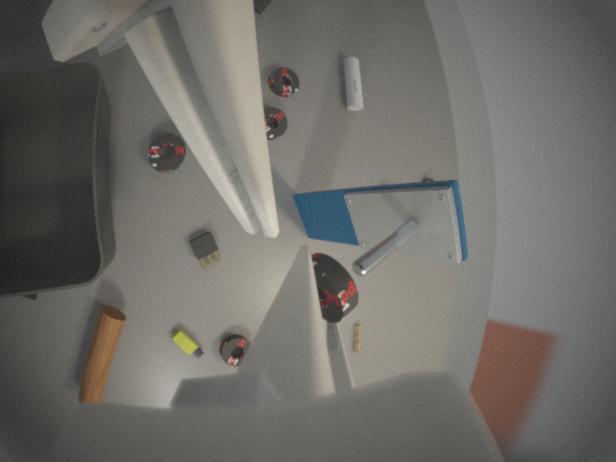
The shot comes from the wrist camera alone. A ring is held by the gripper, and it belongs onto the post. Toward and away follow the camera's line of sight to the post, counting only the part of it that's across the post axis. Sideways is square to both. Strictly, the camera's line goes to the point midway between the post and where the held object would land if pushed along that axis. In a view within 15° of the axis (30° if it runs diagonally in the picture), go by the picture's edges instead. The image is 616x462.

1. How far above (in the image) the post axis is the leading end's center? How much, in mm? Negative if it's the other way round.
3.4
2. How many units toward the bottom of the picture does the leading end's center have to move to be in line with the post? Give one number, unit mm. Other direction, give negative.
3.4
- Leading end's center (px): (332, 282)
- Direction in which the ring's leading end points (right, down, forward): [0.72, -0.44, 0.53]
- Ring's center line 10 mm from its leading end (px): (319, 292)
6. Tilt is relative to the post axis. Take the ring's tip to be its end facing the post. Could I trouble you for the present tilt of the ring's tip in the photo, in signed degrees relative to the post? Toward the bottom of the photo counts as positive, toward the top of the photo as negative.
-2°
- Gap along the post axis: 17.6 mm
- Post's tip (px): (357, 270)
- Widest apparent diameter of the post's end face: 13 px
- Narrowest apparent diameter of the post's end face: 7 px
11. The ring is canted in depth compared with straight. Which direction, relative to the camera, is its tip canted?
Away from the camera
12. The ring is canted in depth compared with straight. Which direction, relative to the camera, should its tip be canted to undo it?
Toward the camera
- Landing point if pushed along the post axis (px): (353, 266)
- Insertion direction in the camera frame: [0.76, -0.44, 0.47]
